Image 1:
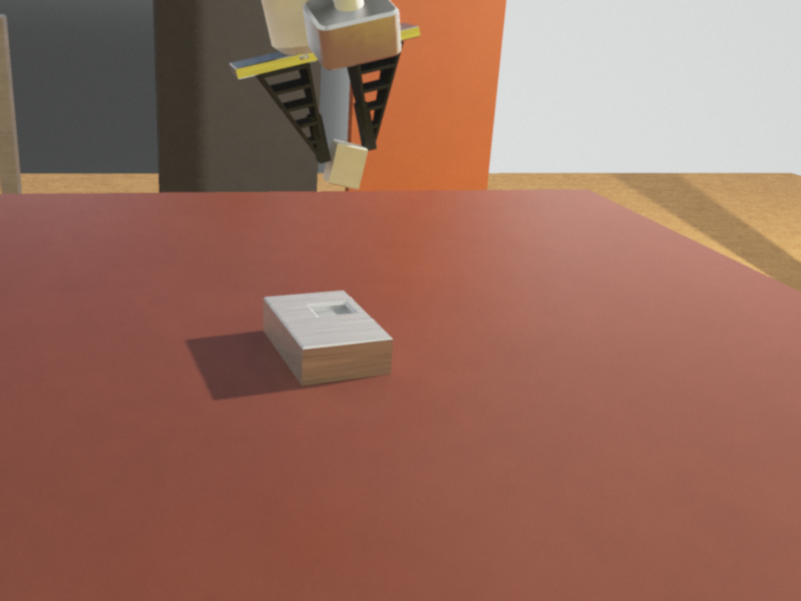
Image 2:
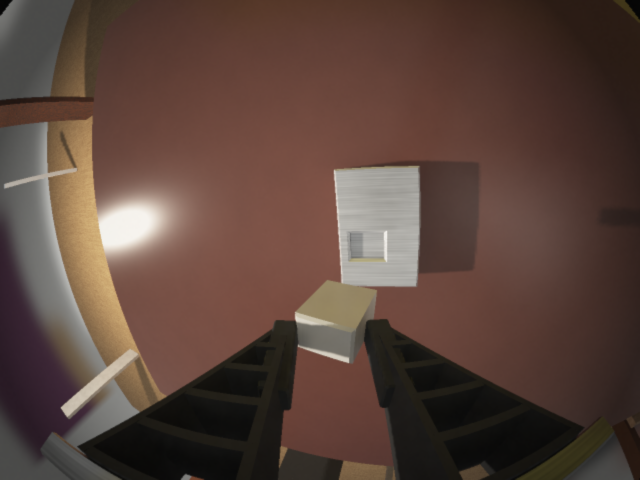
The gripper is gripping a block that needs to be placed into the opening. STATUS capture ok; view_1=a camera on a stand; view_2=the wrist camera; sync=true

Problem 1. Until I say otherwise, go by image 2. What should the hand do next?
Swing the block's tail end 11 degrees to the right and 3 degrees nearer to the camera, pivoting on its leading end. Turn it 5 degrees anticlockwise, as seen from its tail end. Move the block 5 mm further from the camera. Then guide it straight in.
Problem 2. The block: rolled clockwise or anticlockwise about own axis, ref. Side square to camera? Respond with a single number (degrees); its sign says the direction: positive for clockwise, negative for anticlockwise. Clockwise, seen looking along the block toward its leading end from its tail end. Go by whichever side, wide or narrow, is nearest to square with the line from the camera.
-26
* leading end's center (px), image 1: (340, 184)
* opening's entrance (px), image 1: (332, 308)
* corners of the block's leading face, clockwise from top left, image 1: (324, 179), (351, 185), (356, 189), (329, 183)
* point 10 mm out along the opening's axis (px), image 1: (332, 293)
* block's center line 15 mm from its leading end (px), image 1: (346, 159)
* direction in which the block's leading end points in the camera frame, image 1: [-0.25, 0.94, 0.25]
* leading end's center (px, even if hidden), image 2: (351, 300)
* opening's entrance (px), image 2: (367, 246)
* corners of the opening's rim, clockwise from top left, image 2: (349, 233), (384, 233), (384, 259), (350, 259)
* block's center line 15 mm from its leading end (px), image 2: (335, 323)
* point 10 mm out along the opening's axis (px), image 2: (366, 251)
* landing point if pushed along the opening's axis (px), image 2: (366, 239)
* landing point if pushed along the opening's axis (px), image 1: (335, 311)
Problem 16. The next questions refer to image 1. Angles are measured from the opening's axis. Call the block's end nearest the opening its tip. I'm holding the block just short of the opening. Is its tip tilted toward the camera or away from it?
Toward the camera.
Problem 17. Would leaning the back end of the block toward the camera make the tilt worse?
No
